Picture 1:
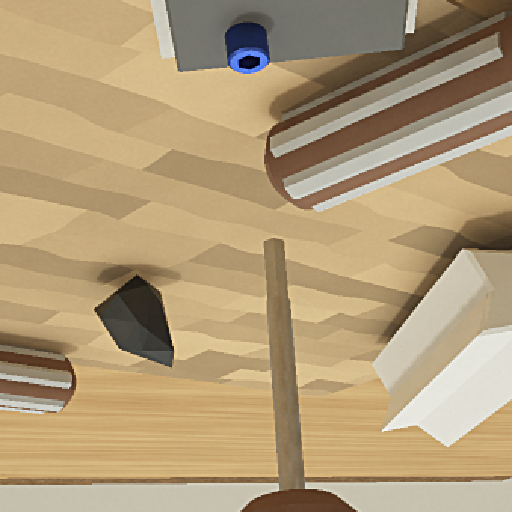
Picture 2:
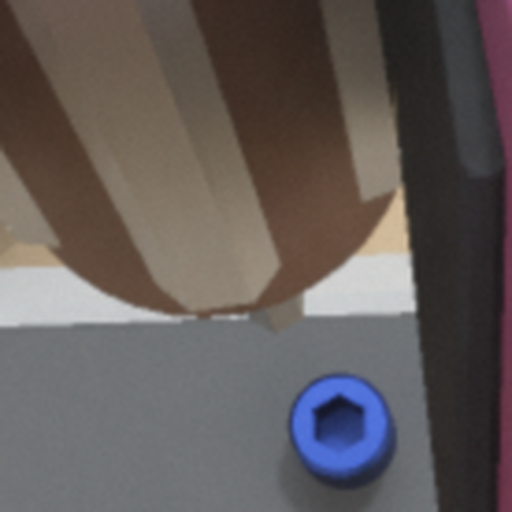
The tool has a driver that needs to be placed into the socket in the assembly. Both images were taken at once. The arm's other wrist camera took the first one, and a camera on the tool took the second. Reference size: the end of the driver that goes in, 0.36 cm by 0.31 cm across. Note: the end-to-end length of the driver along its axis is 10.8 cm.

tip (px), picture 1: (273, 242)
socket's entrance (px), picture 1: (248, 62)
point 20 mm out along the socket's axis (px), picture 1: (261, 168)
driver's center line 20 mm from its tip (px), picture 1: (282, 362)
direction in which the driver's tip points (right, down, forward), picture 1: [-0.08, -0.91, 0.41]
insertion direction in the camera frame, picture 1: [-0.12, -0.92, 0.37]
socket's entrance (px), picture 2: (339, 423)
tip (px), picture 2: (276, 303)
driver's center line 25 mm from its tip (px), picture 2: (241, 207)
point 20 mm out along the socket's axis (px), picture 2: (308, 359)
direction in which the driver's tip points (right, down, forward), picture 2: [0.08, 0.31, 0.95]
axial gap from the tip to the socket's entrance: 32.9 mm
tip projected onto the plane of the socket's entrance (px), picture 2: (331, 416)
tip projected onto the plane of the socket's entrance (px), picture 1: (252, 63)

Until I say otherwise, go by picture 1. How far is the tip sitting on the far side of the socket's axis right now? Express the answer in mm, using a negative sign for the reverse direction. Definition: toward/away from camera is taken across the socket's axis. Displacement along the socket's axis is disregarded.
+0.5

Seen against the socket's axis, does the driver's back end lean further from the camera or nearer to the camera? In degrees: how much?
2 degrees nearer

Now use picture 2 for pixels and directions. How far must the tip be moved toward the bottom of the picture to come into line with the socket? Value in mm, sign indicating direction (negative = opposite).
+0.5

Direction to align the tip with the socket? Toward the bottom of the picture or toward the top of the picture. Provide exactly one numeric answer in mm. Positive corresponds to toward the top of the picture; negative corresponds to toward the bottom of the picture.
-0.5
